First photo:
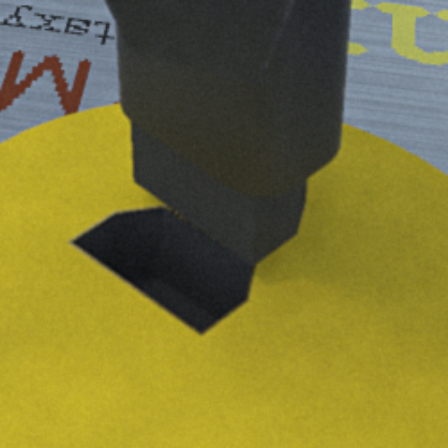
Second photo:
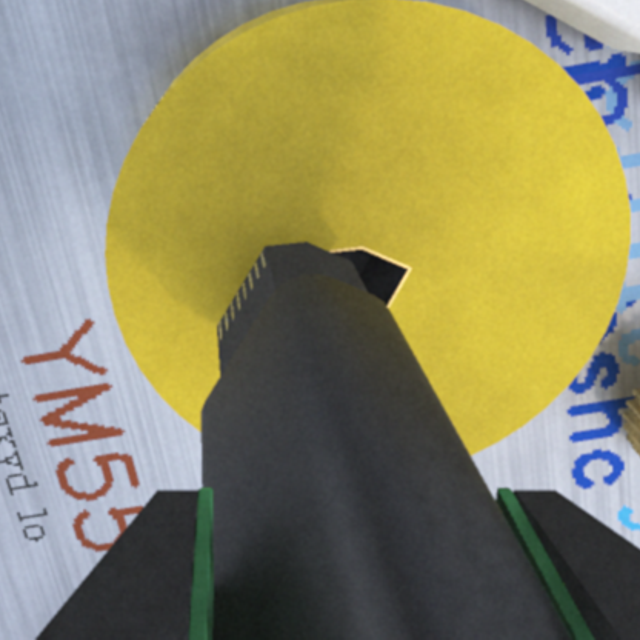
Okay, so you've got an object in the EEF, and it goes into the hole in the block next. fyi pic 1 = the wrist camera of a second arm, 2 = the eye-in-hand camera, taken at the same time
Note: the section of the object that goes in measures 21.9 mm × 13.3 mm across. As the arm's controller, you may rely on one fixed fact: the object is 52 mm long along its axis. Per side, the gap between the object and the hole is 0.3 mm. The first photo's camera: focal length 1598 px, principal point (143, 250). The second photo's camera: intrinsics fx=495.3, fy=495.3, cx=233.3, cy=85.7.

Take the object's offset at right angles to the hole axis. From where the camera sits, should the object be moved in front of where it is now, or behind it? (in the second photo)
behind
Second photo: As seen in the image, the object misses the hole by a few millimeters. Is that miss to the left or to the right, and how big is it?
To the left, 8.8 mm
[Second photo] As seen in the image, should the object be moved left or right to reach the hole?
Right
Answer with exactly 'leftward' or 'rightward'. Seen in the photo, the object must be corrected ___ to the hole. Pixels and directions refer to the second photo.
rightward
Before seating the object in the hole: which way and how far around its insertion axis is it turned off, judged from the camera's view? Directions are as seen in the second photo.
clockwise 3.5°
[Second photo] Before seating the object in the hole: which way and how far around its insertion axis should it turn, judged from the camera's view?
counterclockwise 3.5°
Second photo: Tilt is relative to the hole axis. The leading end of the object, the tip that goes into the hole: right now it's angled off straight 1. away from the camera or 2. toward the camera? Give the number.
2
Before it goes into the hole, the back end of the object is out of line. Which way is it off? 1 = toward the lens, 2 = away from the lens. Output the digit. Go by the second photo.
2
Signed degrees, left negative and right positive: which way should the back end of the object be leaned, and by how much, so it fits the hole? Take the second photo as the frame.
-3.7°
